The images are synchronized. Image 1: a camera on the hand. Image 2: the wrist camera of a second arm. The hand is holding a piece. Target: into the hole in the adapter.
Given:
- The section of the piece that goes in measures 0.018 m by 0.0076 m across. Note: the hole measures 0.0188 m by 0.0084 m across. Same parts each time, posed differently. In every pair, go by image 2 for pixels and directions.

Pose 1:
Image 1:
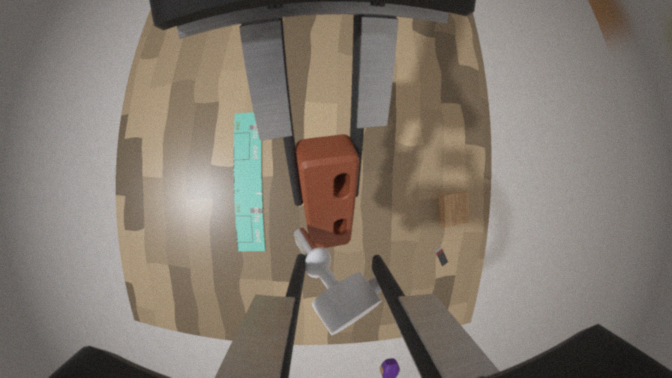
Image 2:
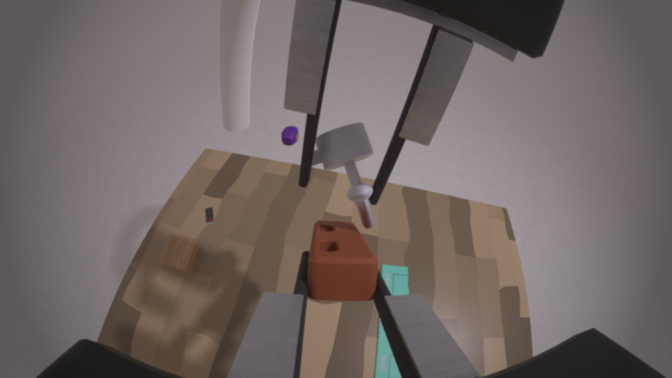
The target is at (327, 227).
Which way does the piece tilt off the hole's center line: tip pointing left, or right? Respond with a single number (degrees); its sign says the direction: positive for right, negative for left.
22.1
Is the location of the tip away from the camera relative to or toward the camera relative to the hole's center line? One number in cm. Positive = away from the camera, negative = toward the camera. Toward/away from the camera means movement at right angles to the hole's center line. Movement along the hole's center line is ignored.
-0.1

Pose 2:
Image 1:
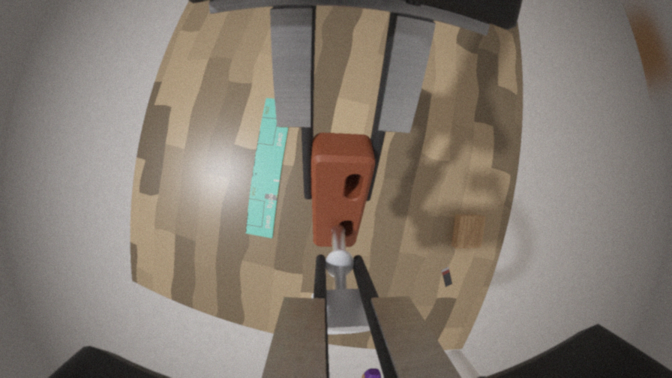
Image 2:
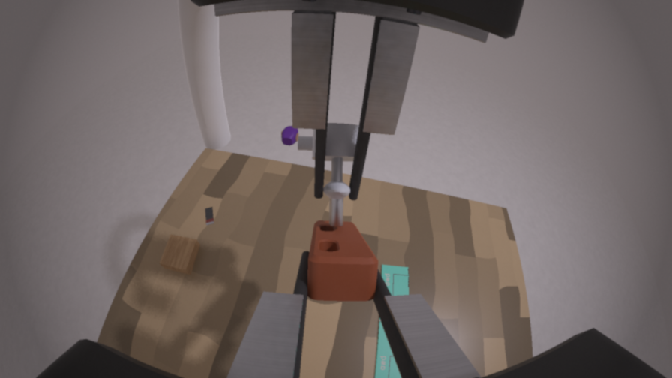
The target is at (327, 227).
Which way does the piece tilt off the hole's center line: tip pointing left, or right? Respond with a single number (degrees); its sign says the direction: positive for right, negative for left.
1.9
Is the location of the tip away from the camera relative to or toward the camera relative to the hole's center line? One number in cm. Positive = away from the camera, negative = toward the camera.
0.0
